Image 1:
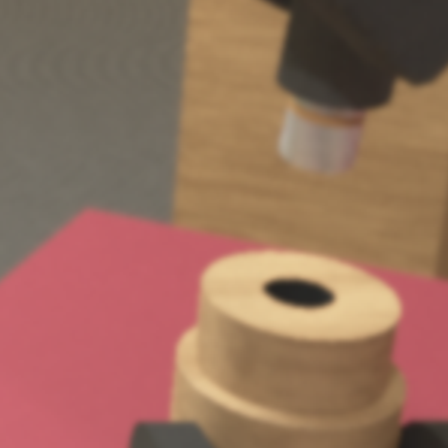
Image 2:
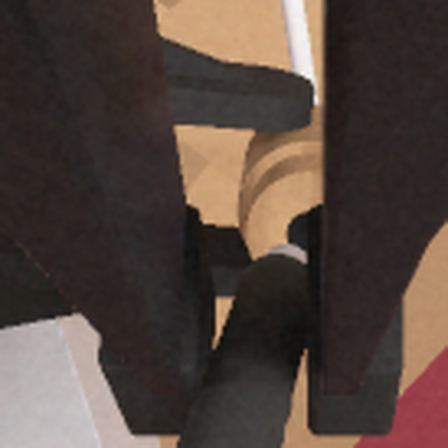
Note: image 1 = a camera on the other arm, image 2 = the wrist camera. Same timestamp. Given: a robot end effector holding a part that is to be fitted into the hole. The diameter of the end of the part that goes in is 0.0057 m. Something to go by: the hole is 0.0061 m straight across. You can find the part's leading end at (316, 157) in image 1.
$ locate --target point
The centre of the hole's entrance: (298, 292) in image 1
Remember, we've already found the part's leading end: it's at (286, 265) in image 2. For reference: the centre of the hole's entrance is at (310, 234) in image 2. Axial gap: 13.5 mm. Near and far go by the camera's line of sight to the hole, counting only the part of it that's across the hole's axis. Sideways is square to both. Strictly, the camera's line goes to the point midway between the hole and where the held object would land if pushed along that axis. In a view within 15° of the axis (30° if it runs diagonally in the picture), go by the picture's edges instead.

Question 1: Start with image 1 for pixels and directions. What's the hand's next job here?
Tilt the part's tail end 5° to the left and 5° away from the viewer, pivoting on its tip. Move the part 3.1 mm away from the viewer. Then guide it straight in.
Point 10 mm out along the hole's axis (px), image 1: (313, 184)
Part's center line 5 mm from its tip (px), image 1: (329, 100)
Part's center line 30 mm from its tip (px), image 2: (244, 401)
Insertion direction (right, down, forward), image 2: [0.00, -0.48, 0.88]
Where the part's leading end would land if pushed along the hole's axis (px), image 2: (288, 222)
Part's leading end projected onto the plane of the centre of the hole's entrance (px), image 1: (296, 308)
